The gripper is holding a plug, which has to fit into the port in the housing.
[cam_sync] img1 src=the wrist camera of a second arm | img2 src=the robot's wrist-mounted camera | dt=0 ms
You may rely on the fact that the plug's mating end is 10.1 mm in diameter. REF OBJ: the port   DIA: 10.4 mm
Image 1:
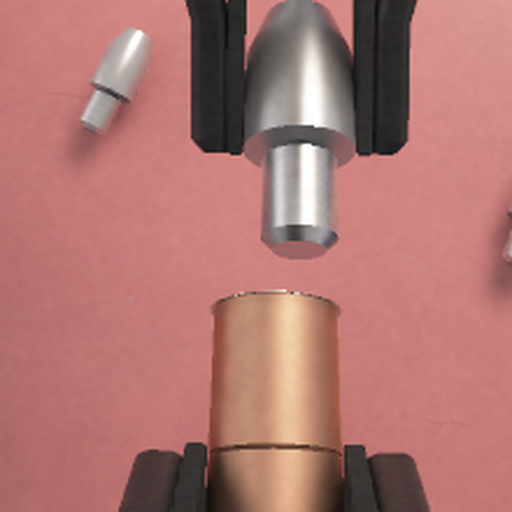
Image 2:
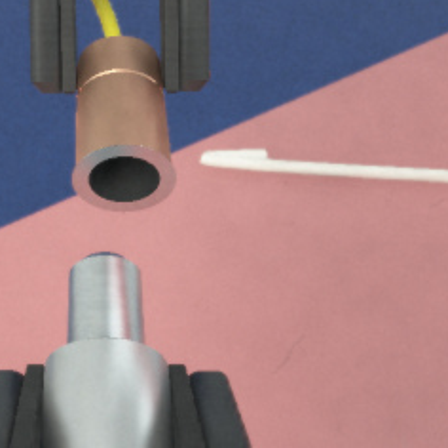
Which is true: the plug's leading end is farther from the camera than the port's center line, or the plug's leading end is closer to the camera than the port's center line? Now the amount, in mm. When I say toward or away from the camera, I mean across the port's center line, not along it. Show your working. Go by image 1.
Image 1: tip at [299, 250], port at [275, 311]
Image 2: tip at [105, 266], port at [124, 179]
Let g be the gap along the axis, d the offset away from image 1's camera, and s the offset to the right in image 1
s ≈ 2.9 mm
In image 1 it looks 7.5 mm out along the axis: 0.96 g - 0.28 d = 7.5
In image 2 it looks 11.6 mm out along the axis: 0.79 g + 0.62 d - 0.03 s = 11.6
Solving: g = 9.7 mm, d = 6.5 mm
So: farther, 6.5 mm

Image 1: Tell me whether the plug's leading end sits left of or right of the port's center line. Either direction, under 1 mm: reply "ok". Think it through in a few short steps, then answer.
Tip at [299, 250], port at [275, 311]
Gap along the axis ≈ 9.7 mm
Pushed straight in, it lands at [300, 327]
Its miss has a component of 24.6 px right
Scale that way ≈ 8.46 px/mm
Offset = 24.6 / 8.46 = 2.9 mm
So: right
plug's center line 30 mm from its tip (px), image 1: [299, 52]
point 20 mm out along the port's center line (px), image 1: [276, 154]
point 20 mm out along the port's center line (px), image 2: [130, 312]
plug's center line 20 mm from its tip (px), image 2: [106, 421]
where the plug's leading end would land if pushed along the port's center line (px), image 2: [103, 207]
